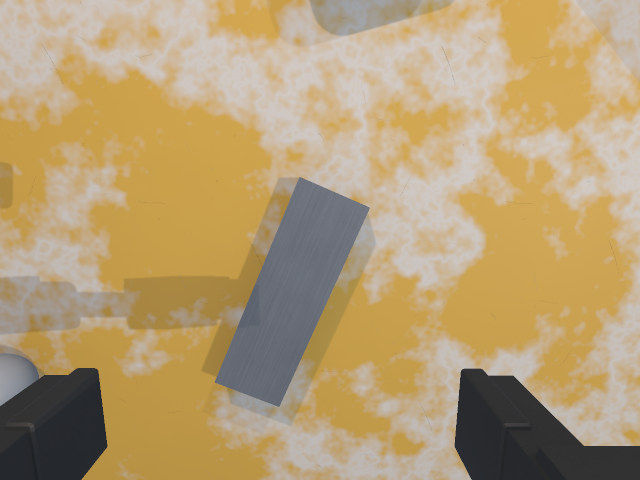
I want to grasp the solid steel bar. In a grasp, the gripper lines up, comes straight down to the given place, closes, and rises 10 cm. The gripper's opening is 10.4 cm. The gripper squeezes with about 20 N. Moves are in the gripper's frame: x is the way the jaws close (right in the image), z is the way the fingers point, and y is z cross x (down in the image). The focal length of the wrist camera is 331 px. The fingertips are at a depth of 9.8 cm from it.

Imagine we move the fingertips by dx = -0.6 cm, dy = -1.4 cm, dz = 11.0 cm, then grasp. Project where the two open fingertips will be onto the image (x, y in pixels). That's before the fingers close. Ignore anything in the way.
(205, 266) and (374, 267)

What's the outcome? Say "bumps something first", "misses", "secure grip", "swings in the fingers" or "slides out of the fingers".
swings in the fingers

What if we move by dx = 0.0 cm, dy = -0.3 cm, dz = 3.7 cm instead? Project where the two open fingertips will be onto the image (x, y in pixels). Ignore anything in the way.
(162, 339) and (420, 339)

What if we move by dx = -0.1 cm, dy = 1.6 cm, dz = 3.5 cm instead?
(161, 386) and (417, 386)

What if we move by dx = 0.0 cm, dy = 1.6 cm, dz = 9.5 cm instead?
(210, 323) and (388, 323)
